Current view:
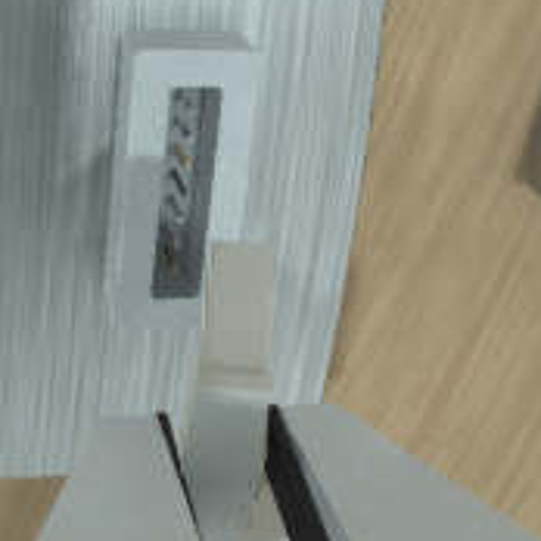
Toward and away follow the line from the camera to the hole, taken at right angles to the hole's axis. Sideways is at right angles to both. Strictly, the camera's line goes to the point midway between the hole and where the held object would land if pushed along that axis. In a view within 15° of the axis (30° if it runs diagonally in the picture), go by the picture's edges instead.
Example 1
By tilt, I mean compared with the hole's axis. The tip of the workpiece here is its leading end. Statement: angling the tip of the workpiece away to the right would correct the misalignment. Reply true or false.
false

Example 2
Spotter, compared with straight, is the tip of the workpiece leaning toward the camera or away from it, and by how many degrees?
Toward the camera, 4°

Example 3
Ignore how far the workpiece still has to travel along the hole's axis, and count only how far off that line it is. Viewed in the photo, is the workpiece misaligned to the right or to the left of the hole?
Left

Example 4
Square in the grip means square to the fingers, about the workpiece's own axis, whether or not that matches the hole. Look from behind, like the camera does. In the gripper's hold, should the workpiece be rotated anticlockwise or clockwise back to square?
It should be rotated clockwise by 2 degrees.

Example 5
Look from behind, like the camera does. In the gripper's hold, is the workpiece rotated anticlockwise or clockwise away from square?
It's rotated anticlockwise by 2 degrees.

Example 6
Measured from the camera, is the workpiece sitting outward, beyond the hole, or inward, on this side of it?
Outward

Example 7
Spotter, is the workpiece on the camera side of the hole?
No

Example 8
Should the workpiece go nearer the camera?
Yes
